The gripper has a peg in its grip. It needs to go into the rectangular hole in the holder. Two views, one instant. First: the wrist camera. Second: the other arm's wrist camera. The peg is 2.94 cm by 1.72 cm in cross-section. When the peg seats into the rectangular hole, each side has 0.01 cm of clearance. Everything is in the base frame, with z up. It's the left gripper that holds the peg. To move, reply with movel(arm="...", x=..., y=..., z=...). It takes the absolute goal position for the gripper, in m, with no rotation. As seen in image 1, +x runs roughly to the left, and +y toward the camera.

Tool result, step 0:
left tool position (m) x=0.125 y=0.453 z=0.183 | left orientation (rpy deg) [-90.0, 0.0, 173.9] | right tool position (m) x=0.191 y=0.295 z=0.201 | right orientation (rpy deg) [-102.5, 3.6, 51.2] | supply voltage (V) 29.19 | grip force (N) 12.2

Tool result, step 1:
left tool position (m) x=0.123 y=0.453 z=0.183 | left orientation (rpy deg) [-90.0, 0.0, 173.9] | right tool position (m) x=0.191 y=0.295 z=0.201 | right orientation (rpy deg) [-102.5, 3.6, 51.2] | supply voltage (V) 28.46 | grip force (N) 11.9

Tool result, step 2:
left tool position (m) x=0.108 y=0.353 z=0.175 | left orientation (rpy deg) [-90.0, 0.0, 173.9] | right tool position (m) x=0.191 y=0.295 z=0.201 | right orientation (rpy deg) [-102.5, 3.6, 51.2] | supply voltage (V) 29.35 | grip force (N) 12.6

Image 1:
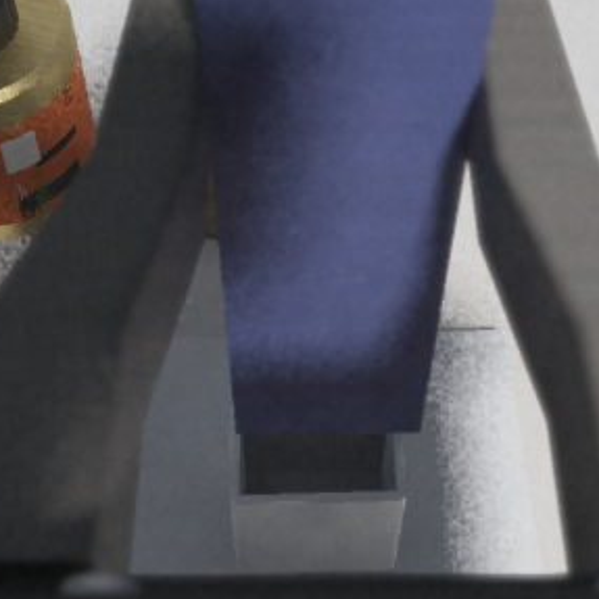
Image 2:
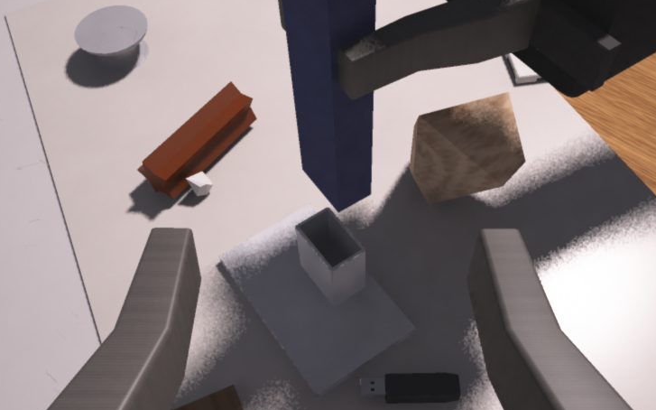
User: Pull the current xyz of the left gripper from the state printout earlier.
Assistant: x=0.108 y=0.353 z=0.175
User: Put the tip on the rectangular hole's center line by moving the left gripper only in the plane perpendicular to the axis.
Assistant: movel(arm="left", x=0.109, y=0.347, z=0.175)
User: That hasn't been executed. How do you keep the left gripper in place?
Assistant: movel(arm="left", x=0.108, y=0.353, z=0.175)
